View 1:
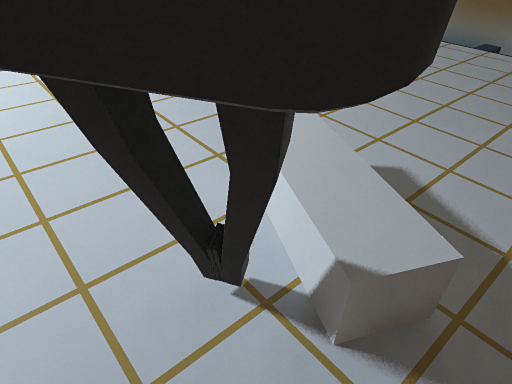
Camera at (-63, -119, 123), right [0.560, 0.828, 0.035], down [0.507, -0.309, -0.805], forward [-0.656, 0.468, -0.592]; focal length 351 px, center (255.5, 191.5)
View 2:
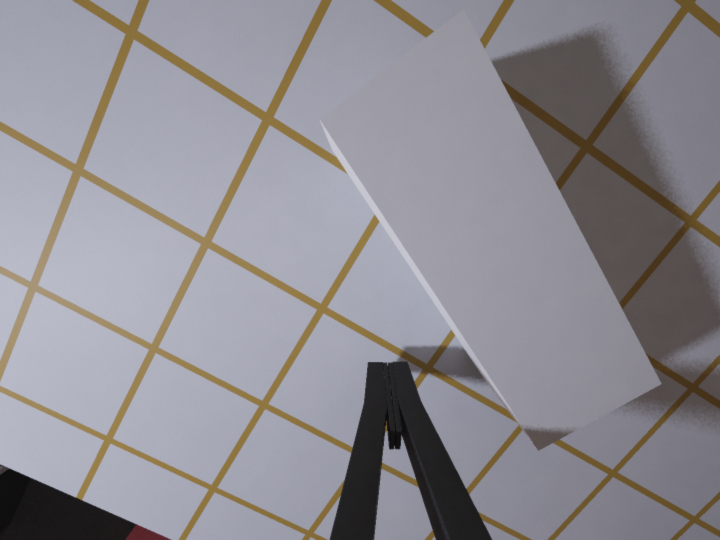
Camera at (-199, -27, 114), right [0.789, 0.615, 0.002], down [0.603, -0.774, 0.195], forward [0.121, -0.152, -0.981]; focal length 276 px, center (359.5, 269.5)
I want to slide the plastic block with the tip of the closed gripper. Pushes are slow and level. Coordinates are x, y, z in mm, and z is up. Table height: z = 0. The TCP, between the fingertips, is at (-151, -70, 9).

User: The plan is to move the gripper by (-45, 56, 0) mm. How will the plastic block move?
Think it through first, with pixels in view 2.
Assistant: The push goes from (387, 371) to (388, 192).
In view 2, it goes mostly up.
The center of mass is at (480, 255). Projected to the push's height, it's at (470, 252).
The push's line passes left of the center of mass.
Pushing up, left of the center of mass, turns it clockwise.
Answer: It slides, and turns clockwise by about 15° (seen from above).

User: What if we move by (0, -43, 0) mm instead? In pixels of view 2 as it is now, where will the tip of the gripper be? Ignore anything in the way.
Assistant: (325, 441)

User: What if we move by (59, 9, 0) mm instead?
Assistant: (504, 430)
